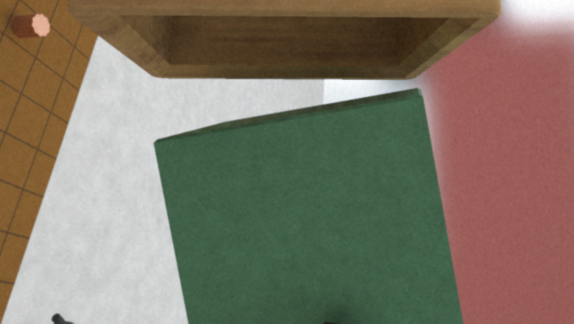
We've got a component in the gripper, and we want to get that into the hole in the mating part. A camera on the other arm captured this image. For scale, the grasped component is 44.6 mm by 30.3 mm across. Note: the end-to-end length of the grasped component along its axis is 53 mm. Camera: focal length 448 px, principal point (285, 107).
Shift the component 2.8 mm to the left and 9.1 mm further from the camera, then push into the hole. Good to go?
No. That move goes the wrong way. Tilt the component's tail end 10.7 degrees to the left and 10.0 degrees nearer to the camera, pivoting on its leading end. Twist it 17.8 degrees clockwise, as seen from its tail end. Move the component 2.8 mm to the left and 9.1 mm nearer to the camera. Then guide it straight in.
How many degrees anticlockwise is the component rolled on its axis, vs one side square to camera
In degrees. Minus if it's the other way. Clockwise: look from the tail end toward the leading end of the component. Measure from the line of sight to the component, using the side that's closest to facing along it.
15.0
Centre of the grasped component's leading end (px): (299, 111)
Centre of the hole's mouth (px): (284, 54)
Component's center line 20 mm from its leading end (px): (318, 214)
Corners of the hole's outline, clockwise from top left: (108, 20), (460, 22), (397, 75), (169, 74)
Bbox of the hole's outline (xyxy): [108, 20, 460, 75]
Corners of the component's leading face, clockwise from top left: (157, 139), (226, 121), (417, 87), (418, 94)
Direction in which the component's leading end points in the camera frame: [-0.18, -0.98, -0.02]
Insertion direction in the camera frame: [0.01, -0.99, 0.15]
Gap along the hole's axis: 8.6 mm
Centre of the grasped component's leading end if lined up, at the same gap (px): (283, 103)
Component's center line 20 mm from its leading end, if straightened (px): (299, 219)
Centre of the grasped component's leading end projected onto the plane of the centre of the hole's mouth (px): (299, 66)
